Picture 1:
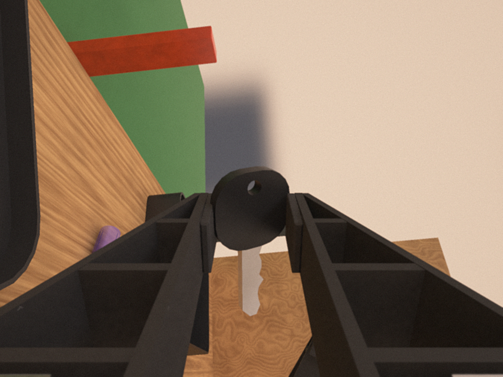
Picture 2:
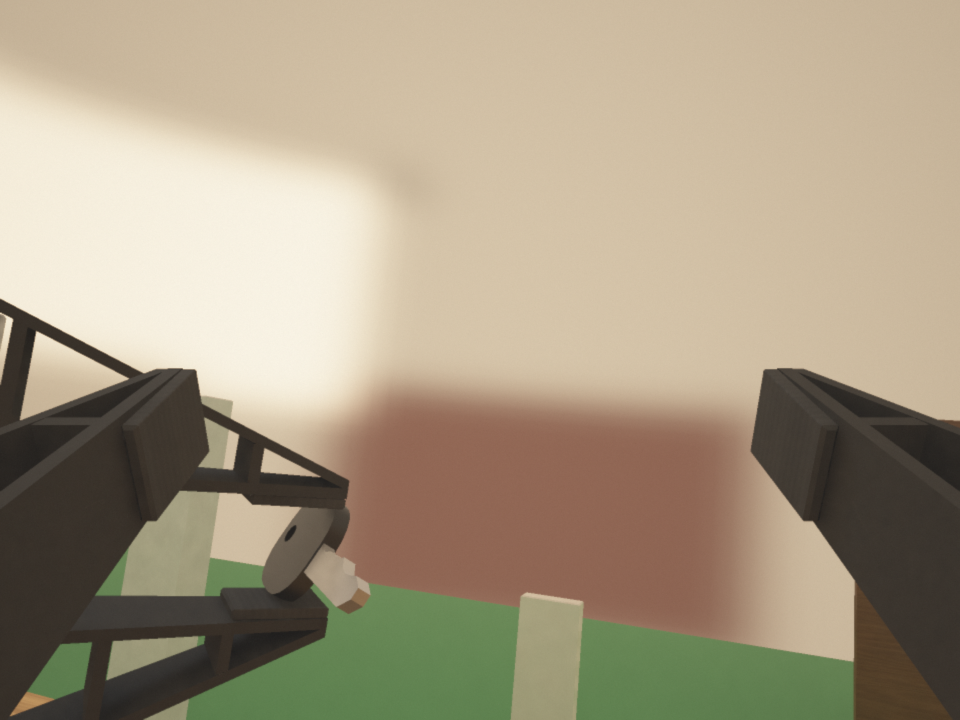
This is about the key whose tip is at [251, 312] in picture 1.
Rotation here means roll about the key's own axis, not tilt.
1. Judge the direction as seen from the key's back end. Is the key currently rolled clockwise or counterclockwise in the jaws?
counterclockwise
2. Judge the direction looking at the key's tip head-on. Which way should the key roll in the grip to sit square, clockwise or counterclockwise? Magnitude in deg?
counterclockwise, 28°
